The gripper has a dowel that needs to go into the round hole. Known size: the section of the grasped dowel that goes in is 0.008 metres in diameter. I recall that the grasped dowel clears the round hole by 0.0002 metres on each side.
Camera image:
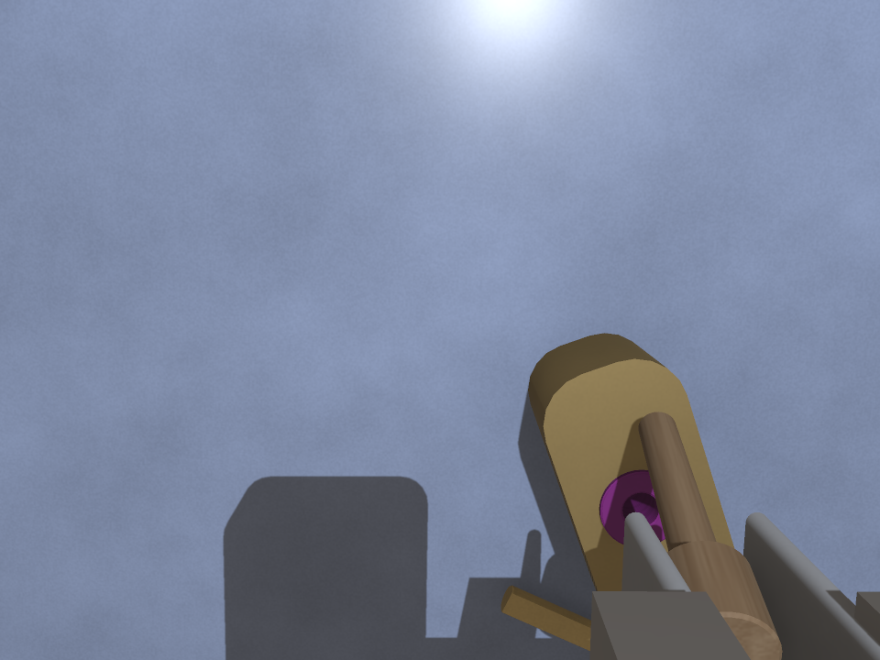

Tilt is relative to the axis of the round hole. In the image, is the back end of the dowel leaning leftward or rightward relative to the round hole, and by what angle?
Leftward, 6°

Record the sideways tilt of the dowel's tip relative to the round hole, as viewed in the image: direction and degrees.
Right, 6°

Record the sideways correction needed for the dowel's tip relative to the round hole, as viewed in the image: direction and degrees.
Left, 6°

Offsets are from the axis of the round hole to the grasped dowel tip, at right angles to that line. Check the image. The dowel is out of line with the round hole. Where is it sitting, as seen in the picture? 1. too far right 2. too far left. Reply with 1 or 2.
1

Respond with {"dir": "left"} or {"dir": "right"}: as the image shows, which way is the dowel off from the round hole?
{"dir": "right"}

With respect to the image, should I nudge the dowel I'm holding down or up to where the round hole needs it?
down

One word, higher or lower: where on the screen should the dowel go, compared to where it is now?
lower

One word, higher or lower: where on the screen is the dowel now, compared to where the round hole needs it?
higher

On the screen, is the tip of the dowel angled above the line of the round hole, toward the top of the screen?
Yes
